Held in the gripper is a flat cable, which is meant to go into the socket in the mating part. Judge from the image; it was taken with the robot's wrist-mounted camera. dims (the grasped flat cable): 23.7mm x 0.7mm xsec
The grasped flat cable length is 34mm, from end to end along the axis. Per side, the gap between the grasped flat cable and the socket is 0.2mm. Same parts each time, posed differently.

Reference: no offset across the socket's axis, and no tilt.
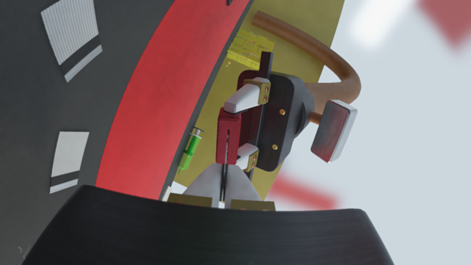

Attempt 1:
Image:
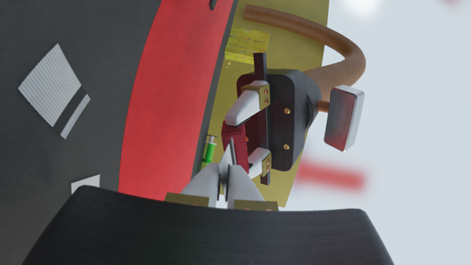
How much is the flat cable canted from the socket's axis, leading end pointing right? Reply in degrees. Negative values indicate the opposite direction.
9
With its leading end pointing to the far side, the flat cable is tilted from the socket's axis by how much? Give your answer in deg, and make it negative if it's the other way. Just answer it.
5
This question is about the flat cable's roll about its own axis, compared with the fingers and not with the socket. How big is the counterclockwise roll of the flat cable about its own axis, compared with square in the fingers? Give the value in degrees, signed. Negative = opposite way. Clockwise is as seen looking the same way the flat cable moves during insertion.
13
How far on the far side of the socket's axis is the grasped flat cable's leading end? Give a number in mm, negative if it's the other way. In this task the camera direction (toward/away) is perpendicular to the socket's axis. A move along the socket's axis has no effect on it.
-6
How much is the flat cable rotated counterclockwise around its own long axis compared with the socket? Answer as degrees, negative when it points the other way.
1
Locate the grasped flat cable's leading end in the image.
[234, 153]
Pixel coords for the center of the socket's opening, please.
[235, 158]
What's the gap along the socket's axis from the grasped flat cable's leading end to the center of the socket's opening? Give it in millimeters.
3 mm

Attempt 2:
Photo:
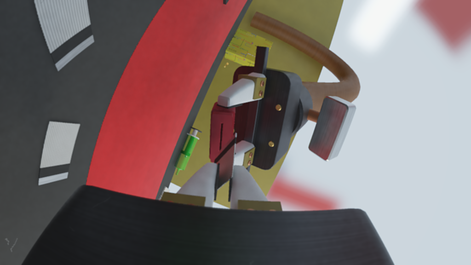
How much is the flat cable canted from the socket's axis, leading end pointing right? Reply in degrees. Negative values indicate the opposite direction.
1
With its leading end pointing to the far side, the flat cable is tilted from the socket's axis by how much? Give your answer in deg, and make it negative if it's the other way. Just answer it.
-12
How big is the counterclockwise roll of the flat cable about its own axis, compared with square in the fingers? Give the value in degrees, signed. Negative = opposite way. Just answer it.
-30
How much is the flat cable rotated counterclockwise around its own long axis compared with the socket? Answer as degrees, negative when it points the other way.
-30
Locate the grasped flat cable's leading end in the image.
[225, 145]
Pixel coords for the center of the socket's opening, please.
[220, 140]
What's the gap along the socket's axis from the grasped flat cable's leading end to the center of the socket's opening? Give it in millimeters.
6 mm

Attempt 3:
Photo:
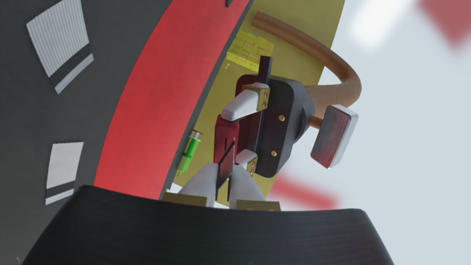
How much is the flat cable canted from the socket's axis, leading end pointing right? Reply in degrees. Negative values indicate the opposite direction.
0
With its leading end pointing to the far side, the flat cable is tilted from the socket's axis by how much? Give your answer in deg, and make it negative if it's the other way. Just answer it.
0
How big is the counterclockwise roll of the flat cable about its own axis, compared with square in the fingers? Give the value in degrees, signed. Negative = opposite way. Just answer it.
-26
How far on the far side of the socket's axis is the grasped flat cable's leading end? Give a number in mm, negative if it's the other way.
-4
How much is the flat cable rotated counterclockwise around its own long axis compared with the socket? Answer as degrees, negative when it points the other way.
-26
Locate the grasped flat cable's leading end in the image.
[225, 151]
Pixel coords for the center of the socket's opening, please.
[224, 154]
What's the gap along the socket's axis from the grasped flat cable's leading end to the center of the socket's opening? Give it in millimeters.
2 mm

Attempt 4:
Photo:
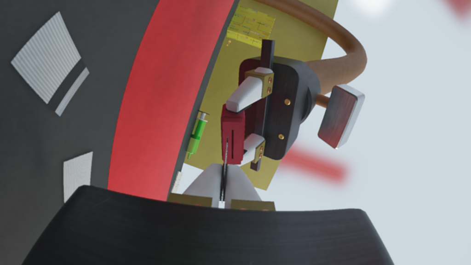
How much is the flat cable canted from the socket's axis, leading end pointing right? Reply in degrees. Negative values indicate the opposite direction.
1
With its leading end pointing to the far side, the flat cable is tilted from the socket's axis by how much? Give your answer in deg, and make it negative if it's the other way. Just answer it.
8
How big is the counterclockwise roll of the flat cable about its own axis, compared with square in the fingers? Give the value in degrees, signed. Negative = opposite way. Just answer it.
0
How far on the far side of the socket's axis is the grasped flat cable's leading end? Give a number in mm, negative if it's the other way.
0
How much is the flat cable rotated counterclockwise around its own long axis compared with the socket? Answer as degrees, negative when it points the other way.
-4
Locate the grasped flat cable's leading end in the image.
[226, 151]
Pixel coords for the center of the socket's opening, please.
[232, 145]
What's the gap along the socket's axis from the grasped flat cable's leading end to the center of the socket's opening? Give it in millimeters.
7 mm

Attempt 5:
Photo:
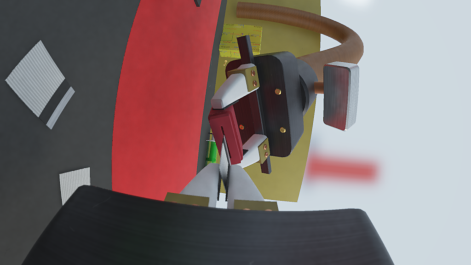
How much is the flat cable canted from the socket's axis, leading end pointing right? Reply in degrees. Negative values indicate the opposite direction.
0
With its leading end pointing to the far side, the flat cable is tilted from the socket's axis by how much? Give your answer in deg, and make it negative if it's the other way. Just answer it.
0
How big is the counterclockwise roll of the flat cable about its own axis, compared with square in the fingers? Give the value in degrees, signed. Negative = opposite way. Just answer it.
15
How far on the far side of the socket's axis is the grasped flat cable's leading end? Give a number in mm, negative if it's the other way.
4
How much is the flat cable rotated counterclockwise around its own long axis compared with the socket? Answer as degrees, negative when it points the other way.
-3
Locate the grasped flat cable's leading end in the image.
[227, 151]
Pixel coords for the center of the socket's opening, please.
[225, 142]
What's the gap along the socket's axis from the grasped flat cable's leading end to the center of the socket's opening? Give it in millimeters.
3 mm
